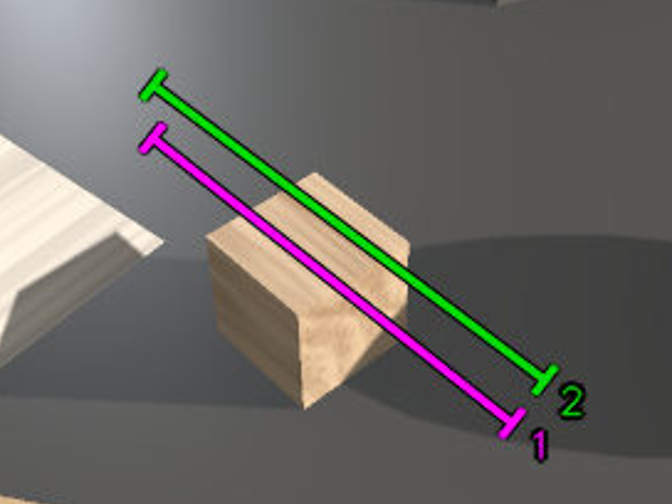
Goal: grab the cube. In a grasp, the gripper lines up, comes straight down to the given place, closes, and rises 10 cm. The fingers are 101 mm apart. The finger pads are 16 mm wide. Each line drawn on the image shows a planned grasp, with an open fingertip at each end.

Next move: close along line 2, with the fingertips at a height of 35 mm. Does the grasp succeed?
No
